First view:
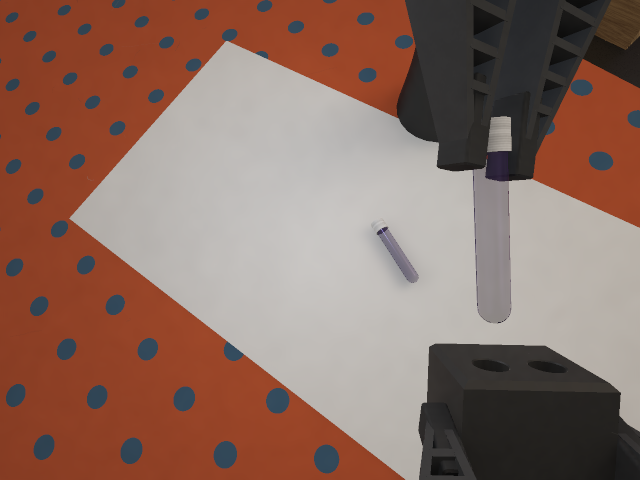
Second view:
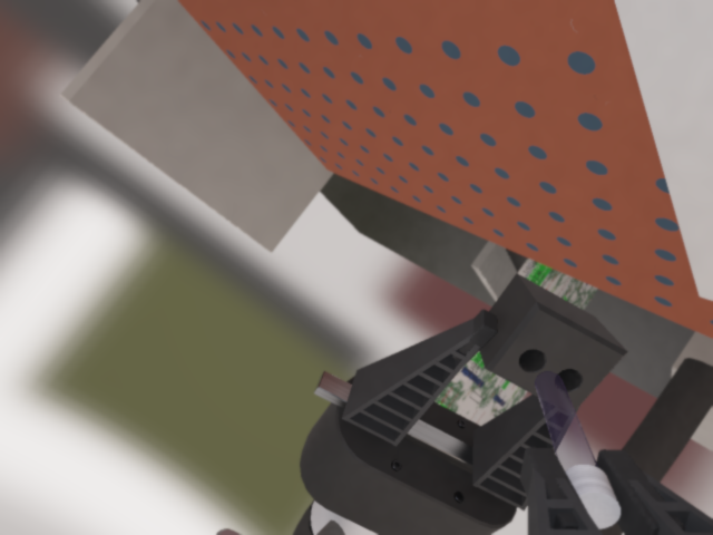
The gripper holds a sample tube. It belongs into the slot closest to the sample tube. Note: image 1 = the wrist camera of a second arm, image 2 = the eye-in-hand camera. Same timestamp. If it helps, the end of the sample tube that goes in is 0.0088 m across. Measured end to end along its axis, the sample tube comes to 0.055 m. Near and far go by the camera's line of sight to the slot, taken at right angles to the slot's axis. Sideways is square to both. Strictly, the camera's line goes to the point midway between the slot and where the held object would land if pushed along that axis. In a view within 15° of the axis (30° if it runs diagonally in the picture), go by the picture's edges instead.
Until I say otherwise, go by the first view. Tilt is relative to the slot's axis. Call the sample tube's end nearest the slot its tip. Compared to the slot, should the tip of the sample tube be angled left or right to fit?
Left.
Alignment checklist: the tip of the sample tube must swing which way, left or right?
left
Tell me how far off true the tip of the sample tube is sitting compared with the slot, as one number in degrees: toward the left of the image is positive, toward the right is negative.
-3.9°
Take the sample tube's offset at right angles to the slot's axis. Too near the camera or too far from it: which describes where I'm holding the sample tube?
Too far from it.
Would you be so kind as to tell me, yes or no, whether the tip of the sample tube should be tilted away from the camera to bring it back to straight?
No
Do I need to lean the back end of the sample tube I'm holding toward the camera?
No.
